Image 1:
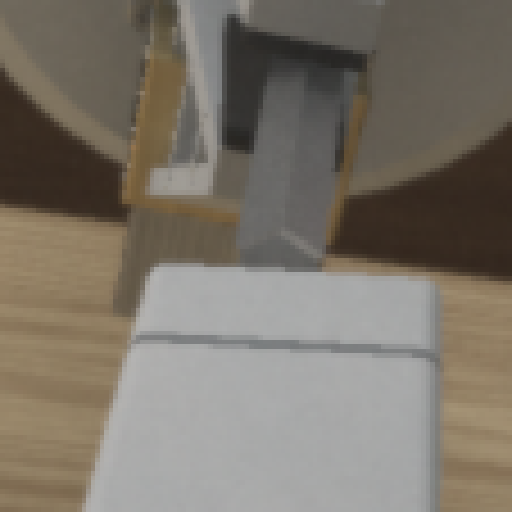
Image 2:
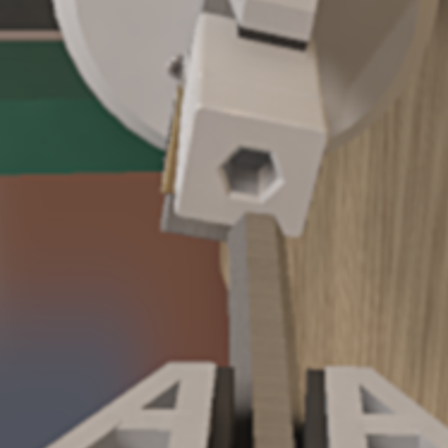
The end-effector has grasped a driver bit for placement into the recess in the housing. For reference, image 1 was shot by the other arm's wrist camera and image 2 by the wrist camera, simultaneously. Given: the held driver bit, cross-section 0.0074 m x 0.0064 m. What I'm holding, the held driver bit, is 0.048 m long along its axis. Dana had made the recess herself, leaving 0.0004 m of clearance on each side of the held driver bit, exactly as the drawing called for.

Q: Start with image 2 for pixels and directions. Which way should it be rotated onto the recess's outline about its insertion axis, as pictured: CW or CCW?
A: CW
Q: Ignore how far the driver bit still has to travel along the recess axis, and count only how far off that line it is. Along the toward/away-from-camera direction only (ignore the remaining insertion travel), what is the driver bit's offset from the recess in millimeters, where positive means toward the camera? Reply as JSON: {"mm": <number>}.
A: {"mm": 2.2}
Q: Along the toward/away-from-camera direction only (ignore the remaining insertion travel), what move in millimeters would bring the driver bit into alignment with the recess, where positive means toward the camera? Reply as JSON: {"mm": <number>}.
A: {"mm": -2.2}
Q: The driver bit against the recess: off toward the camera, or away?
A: toward the camera
